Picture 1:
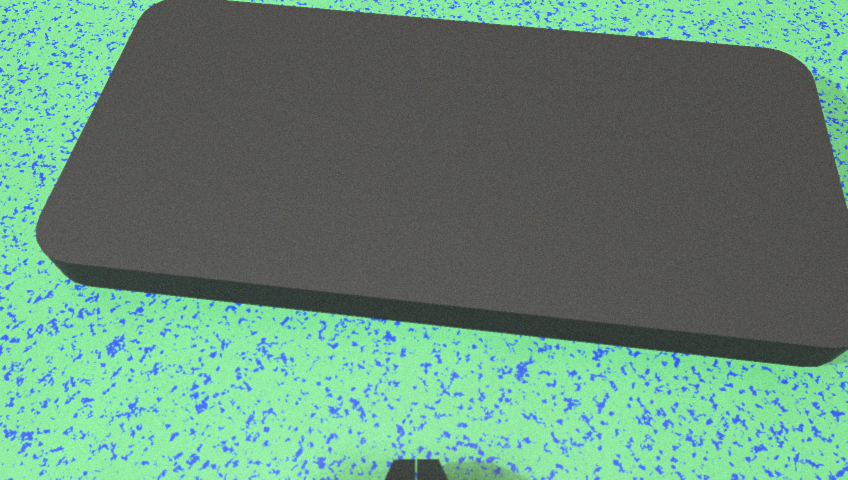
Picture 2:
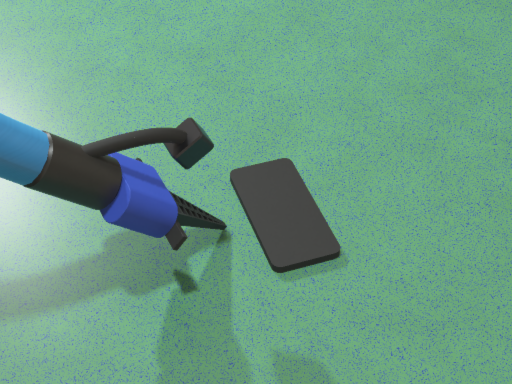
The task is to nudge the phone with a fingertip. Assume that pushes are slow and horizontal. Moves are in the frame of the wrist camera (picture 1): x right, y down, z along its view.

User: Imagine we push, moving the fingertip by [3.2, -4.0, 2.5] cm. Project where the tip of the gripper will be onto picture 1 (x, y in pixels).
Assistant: [580, 224]

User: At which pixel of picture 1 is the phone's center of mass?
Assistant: [454, 157]

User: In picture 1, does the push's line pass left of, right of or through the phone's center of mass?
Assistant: Right of it

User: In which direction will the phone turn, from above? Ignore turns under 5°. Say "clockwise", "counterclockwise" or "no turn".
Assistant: counterclockwise

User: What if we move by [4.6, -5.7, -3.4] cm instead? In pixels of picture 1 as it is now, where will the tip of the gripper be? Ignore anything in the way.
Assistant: [841, 49]

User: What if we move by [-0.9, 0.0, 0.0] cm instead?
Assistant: [356, 474]

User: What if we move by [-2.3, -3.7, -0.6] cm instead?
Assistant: [261, 241]
